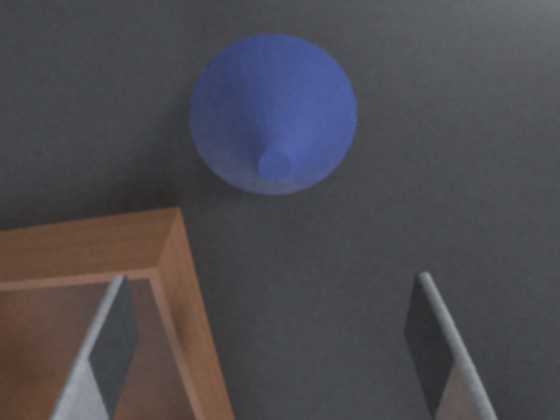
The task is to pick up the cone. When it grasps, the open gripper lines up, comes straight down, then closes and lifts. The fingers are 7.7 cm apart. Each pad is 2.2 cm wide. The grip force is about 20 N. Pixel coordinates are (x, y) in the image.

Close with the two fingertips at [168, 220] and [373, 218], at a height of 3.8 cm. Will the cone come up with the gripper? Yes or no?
No
